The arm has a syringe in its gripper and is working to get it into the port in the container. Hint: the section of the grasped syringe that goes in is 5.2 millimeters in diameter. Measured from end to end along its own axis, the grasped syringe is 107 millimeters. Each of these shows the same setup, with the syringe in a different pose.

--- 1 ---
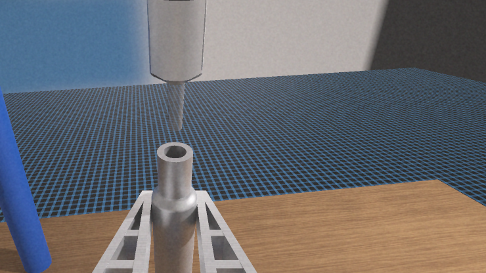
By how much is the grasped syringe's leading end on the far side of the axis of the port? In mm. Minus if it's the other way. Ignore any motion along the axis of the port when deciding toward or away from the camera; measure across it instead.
0.0
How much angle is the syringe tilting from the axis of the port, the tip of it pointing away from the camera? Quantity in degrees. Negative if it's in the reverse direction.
0
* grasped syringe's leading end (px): (175, 127)
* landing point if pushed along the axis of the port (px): (175, 151)
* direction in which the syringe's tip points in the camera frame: [-0.01, 0.80, 0.60]

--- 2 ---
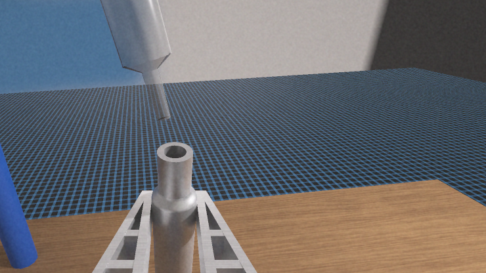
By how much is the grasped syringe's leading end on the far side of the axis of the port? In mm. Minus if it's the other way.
0.8
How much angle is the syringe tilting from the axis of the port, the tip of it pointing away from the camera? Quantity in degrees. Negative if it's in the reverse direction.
-12
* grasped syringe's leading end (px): (164, 118)
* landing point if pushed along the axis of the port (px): (164, 150)
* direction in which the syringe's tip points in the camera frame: [0.27, 0.87, 0.40]

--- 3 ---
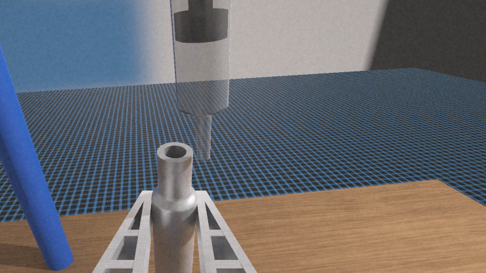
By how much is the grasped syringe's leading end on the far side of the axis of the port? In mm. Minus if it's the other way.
-3.2
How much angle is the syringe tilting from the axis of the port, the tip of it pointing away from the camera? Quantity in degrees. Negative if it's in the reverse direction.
-3
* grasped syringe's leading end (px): (203, 157)
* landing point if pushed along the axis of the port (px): (203, 158)
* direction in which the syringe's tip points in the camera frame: [0.07, 0.83, 0.55]
